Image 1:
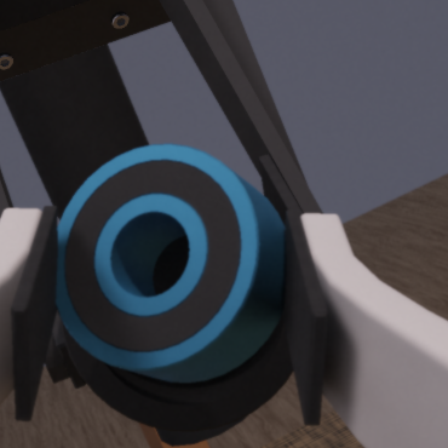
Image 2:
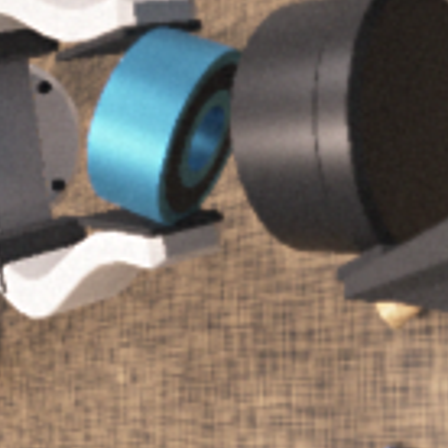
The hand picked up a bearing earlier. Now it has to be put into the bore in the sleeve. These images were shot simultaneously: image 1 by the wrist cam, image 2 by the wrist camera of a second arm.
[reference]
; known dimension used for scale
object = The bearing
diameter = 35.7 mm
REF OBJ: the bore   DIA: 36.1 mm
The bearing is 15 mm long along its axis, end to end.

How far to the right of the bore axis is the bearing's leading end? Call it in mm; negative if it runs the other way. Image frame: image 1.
0.4

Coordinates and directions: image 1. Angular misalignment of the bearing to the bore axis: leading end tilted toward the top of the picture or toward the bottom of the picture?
Down

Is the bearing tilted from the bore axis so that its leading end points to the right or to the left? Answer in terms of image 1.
Right

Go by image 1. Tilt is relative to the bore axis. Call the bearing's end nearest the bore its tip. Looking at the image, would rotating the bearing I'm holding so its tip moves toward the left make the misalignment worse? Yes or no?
No

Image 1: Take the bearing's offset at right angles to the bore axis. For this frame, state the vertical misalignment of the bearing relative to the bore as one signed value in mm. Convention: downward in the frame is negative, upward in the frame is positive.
+8.1 mm

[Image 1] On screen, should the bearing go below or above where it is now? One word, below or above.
below
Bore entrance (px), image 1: [185, 307]
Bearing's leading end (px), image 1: [189, 274]
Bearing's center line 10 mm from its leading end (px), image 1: [163, 261]
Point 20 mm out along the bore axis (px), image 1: [187, 324]
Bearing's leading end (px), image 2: [206, 138]
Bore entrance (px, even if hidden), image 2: [312, 126]
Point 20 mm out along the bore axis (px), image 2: [228, 132]
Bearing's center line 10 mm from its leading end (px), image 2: [161, 122]
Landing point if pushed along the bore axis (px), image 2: [286, 132]
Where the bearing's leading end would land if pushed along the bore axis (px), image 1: [188, 263]
